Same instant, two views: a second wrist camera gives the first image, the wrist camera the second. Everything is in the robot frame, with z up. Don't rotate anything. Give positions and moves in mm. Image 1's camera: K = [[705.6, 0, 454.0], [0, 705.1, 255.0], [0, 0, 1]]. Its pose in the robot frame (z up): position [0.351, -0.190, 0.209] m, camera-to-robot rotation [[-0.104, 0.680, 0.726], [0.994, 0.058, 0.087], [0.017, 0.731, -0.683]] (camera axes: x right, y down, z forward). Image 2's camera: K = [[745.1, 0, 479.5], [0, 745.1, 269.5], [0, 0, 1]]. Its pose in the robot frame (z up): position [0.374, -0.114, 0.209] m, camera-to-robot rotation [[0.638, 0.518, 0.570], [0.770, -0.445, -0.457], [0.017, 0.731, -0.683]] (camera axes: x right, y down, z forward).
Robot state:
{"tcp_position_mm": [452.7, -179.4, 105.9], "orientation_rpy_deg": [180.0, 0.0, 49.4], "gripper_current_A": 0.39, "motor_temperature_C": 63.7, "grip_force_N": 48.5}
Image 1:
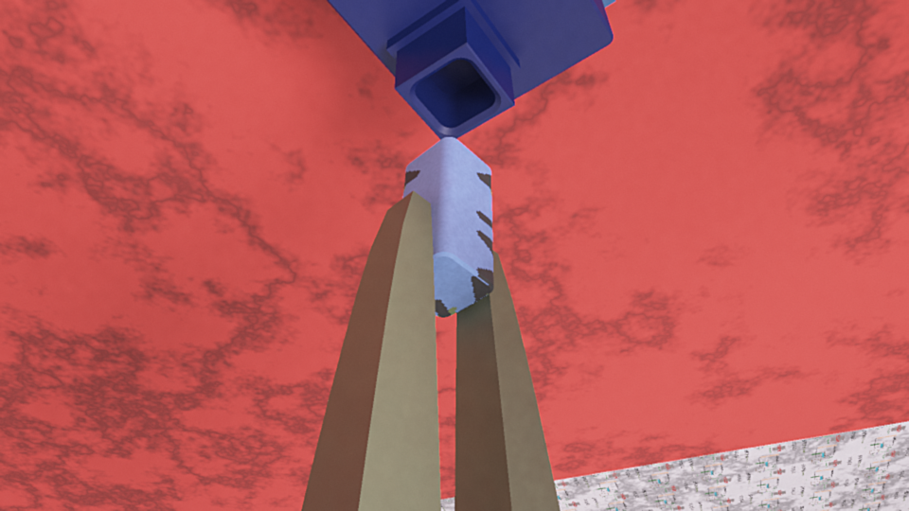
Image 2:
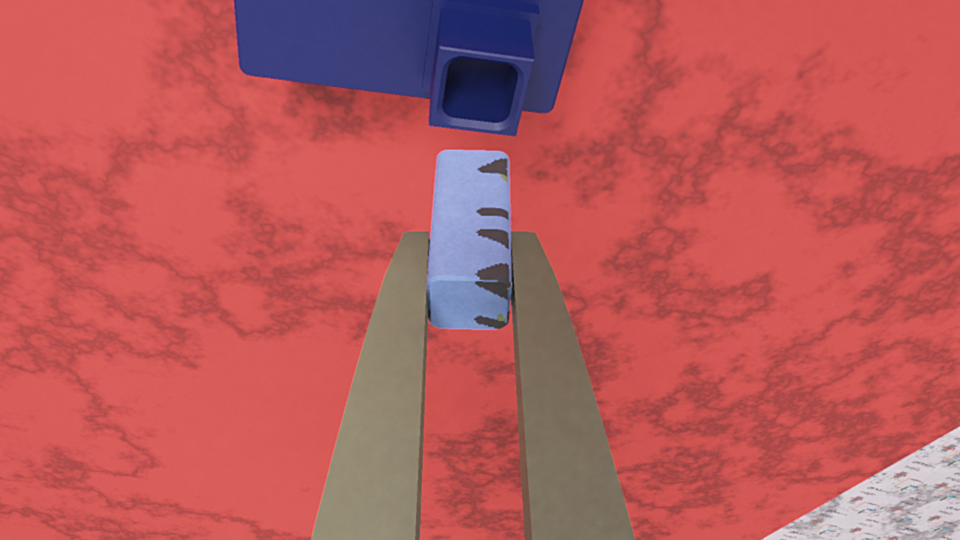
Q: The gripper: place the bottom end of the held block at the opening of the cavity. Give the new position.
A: [453.2, -177.3, 77.2]

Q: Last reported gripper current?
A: 0.39 A

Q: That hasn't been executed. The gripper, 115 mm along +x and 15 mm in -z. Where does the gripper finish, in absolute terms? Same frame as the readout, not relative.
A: [567.7, -179.4, 90.9]
